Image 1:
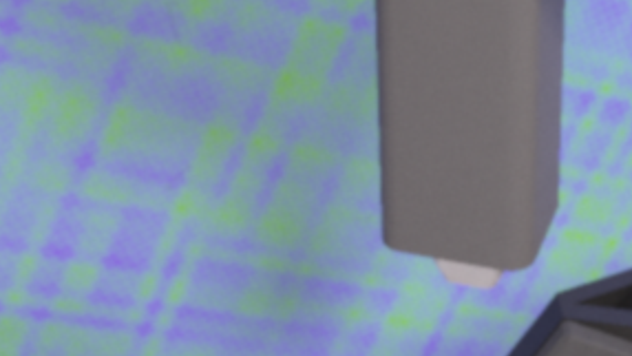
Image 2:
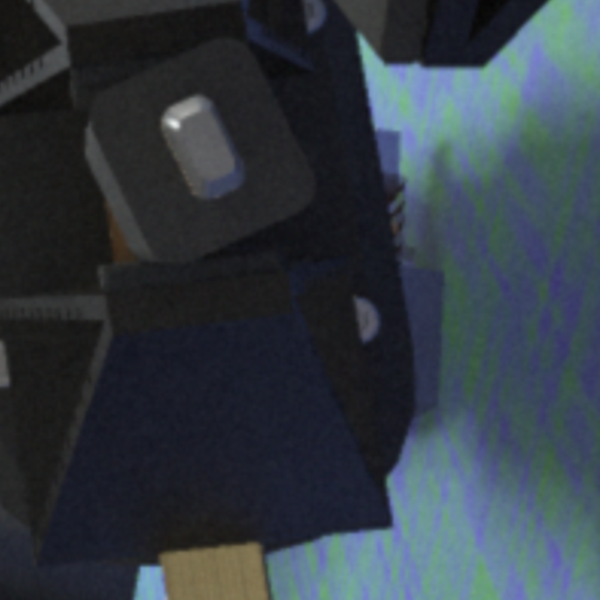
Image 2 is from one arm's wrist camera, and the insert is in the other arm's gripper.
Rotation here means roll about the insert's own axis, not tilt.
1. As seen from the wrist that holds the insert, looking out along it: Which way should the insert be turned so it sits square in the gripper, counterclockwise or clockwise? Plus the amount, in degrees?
17° counterclockwise

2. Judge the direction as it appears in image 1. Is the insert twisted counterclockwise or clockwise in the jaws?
Clockwise

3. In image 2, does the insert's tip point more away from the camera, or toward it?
Toward
